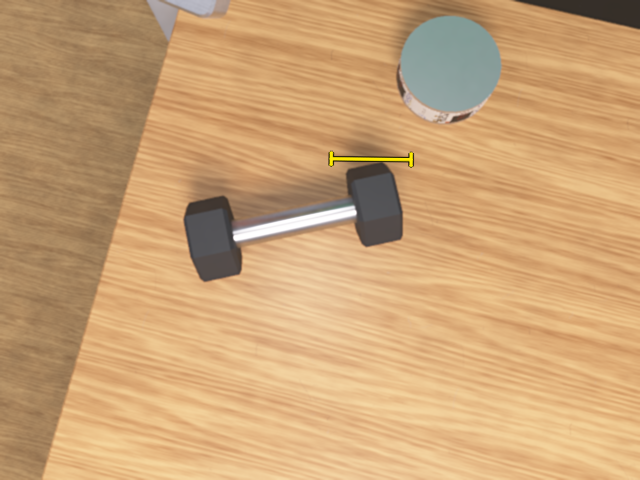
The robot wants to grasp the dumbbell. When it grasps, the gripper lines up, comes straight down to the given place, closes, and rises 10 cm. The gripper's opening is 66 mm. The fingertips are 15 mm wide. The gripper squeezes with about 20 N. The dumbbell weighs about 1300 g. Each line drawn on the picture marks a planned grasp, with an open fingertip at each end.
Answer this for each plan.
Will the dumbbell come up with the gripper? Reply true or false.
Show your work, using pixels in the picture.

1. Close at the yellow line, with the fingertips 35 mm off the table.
Open fingertips: (331, 158) and (411, 159)
Way in: clear.
The fingers overlap it by 6 mm from their tips.
They meet a corner or a slope.
That's too steep for friction to hold.
Answer: false
